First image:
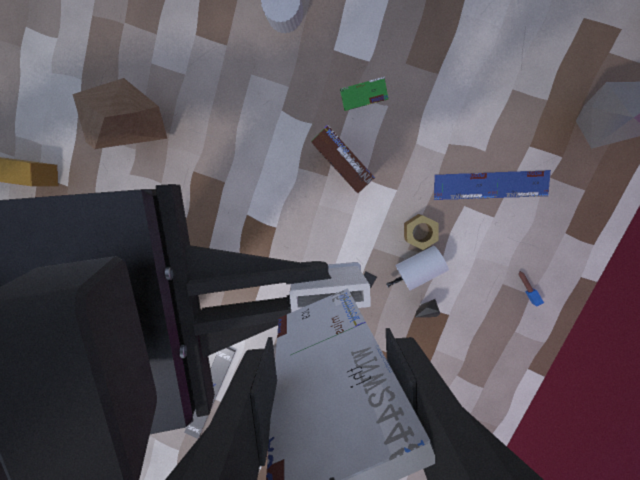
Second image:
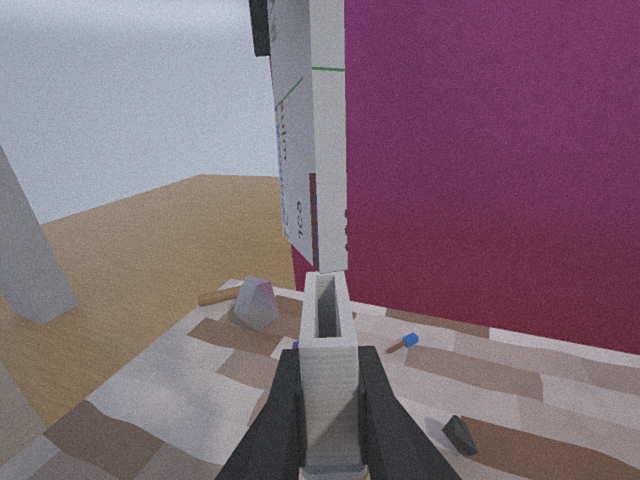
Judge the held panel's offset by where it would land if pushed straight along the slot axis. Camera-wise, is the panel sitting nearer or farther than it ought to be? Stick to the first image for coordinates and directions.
nearer

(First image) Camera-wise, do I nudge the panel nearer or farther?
farther

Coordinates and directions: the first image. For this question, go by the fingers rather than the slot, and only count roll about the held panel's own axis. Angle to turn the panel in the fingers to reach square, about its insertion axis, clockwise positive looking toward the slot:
+18°

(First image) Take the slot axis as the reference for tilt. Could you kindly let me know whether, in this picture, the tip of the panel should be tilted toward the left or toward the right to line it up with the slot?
The tip should be tilted toward the right.

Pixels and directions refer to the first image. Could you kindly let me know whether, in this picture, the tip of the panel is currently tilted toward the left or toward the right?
The tip is tilted toward the left.

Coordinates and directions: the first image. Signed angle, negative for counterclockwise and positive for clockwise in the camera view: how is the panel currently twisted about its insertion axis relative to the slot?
-18°

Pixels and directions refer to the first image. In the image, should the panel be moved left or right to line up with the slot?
Right
